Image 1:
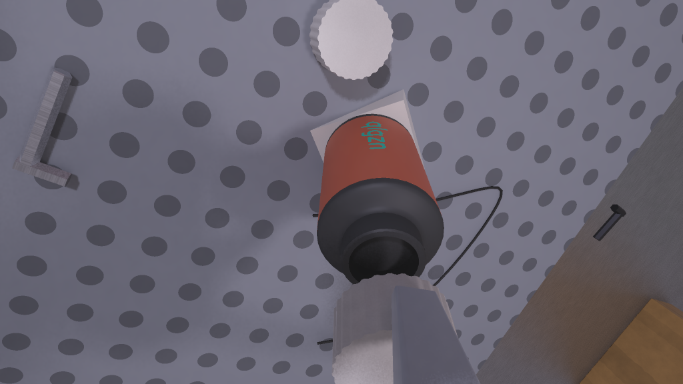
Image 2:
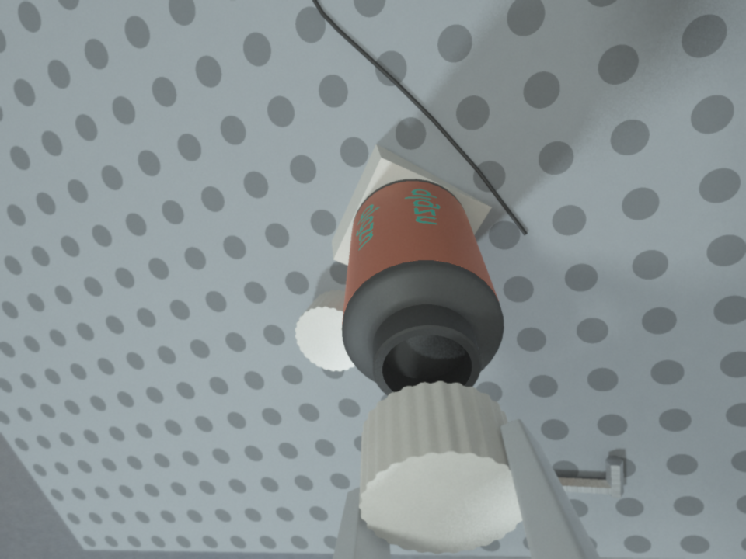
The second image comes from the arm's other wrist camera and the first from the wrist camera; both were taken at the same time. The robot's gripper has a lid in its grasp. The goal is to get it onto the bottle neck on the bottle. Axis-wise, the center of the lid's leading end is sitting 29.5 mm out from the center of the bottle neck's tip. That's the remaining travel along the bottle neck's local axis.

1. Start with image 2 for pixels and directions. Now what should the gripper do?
It's lined up and straight, so guide it straight on.

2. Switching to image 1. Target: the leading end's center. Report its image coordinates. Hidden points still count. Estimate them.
(390, 315)

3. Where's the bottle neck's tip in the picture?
(383, 263)

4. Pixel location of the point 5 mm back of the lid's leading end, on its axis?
(391, 325)

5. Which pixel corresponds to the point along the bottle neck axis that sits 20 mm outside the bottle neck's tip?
(387, 296)

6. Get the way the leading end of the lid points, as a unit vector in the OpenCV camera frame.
[0.01, -0.53, 0.85]

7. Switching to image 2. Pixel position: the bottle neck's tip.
(426, 370)

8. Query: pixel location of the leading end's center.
(434, 435)

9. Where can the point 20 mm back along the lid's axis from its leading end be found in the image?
(441, 493)

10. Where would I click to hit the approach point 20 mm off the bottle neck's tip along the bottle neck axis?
(432, 412)

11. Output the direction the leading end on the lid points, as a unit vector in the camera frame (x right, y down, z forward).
[0.01, -0.53, 0.85]

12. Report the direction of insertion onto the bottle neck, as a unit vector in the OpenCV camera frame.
[0.01, -0.53, 0.85]

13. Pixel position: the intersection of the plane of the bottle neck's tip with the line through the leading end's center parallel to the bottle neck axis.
(426, 369)

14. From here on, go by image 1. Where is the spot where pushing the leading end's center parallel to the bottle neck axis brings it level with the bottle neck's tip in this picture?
(383, 263)

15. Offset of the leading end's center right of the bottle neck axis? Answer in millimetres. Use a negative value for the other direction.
0
